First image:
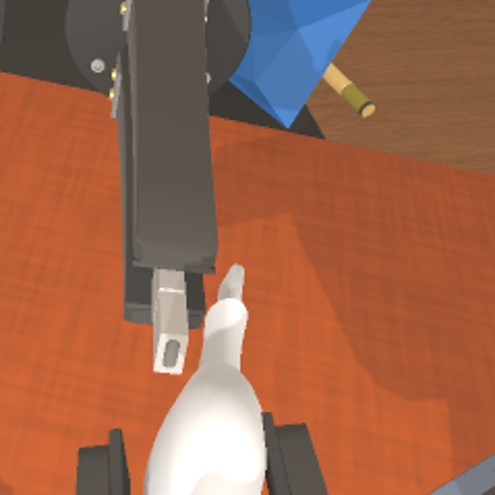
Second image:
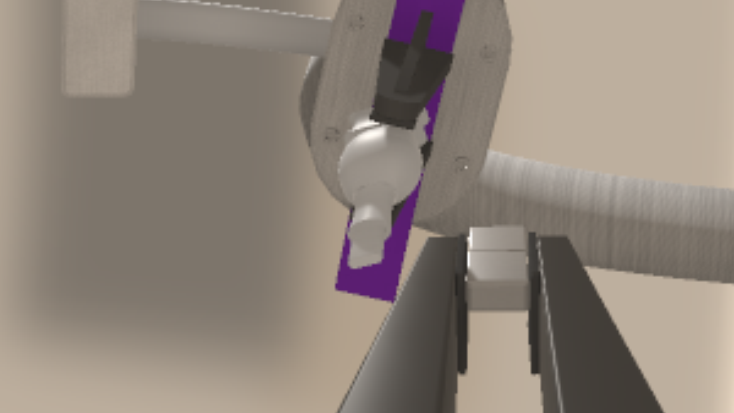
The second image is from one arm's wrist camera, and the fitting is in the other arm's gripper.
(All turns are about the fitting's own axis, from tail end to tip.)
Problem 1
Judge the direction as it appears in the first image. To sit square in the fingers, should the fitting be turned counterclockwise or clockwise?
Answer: Counterclockwise
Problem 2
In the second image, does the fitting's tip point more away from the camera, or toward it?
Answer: Toward
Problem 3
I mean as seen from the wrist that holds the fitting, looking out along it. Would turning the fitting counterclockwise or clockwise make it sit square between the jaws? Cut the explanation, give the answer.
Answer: Counterclockwise
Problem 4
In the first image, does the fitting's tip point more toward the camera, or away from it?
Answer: Away
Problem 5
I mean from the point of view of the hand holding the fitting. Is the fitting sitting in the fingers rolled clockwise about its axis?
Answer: Yes
